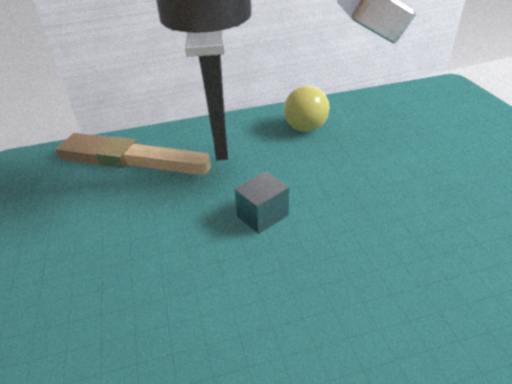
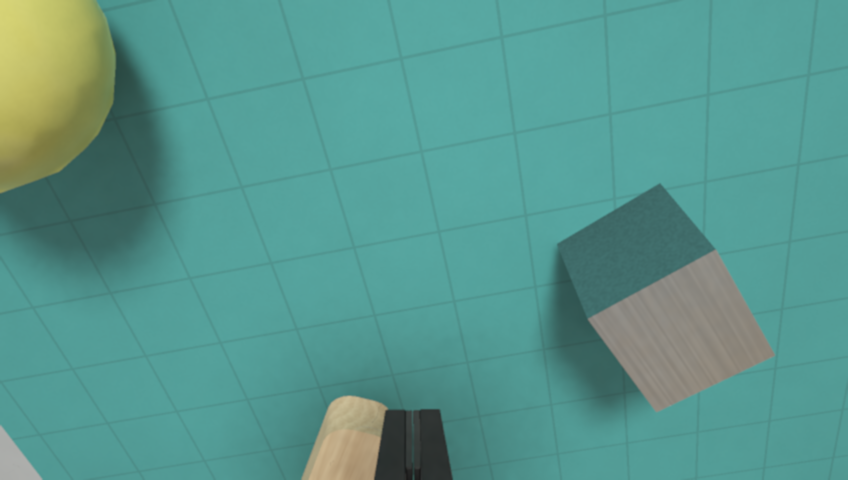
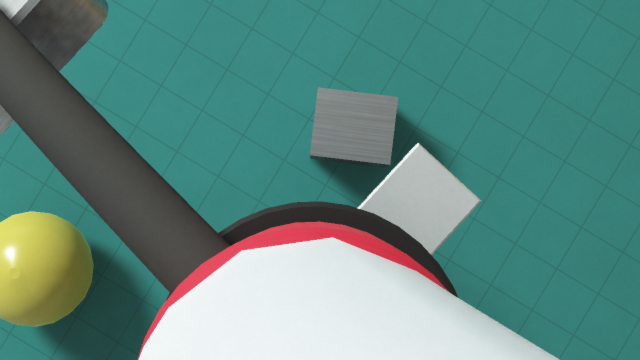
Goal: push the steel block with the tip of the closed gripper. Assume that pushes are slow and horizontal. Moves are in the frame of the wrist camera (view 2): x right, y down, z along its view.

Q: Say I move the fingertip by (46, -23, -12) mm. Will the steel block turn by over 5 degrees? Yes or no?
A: No
